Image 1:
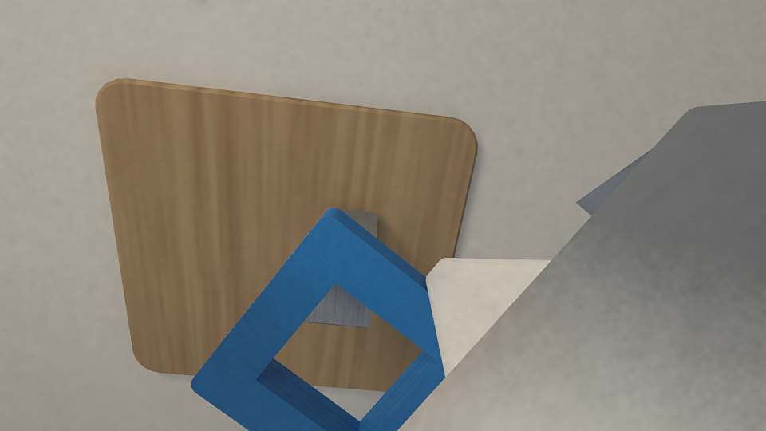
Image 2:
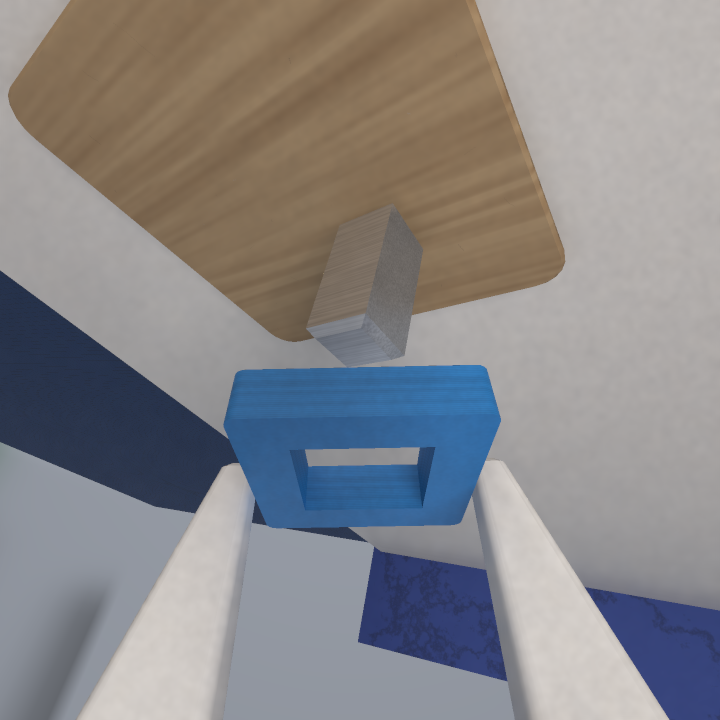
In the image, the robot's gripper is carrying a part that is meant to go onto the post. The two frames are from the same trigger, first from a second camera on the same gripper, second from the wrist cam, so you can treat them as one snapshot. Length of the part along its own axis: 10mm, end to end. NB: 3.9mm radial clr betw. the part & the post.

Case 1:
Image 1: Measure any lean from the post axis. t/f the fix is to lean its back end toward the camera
false

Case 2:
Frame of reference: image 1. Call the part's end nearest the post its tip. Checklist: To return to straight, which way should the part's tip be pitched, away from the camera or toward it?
The tip should be pitched 16° toward the camera.

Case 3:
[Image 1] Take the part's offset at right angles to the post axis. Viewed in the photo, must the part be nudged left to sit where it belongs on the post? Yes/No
Yes

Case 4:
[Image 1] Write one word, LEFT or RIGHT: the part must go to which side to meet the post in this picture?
LEFT

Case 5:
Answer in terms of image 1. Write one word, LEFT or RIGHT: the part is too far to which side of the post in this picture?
RIGHT

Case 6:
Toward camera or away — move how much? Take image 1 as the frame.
5 mm away from the camera.

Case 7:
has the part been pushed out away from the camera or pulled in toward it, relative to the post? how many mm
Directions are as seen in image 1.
pulled in toward the camera, 5 mm

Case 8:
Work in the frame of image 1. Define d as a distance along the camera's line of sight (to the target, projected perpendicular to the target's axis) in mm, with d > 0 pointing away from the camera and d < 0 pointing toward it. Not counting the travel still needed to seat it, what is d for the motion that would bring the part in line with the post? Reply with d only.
5

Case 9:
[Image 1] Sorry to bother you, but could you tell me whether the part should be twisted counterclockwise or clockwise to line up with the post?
Counterclockwise

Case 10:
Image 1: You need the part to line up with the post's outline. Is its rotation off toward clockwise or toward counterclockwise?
It's off toward clockwise.

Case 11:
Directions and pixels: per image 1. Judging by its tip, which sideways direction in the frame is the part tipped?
Right

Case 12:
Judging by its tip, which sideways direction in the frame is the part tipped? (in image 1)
Right
